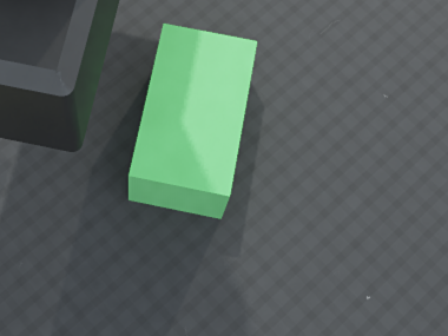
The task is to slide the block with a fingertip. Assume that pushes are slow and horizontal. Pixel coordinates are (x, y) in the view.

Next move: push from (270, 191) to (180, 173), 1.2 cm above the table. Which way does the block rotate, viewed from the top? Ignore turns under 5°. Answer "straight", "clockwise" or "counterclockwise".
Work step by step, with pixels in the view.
In the view, it goes mostly left.
The center of mass is at (192, 121).
The push's line passes below the center of mass.
Pushing left, below the center of mass, turns it clockwise.
Answer: clockwise
